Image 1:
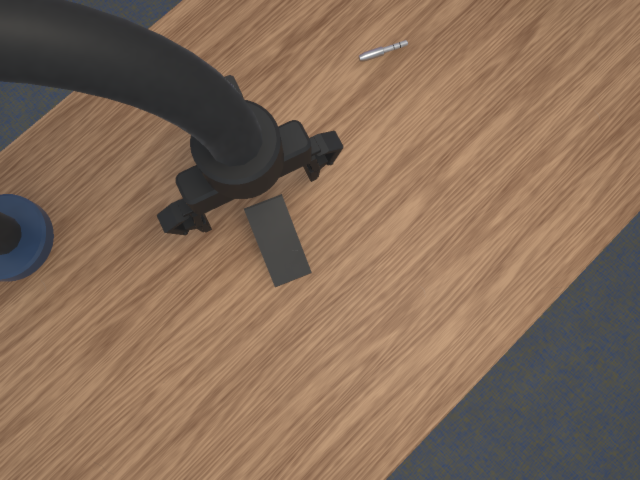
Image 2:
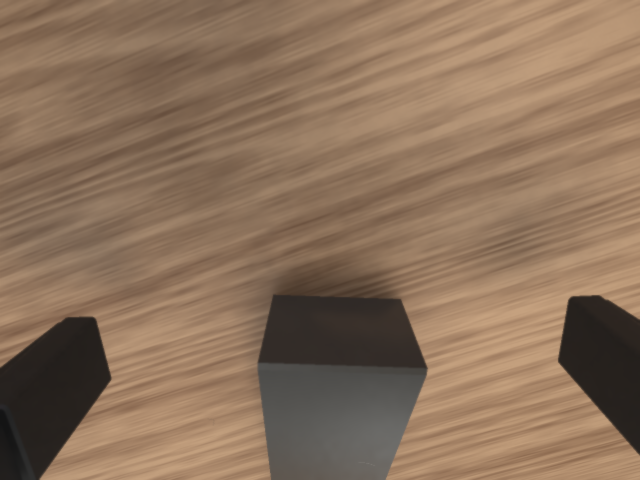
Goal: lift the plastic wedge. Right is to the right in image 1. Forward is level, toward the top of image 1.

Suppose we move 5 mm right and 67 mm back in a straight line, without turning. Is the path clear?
Yes
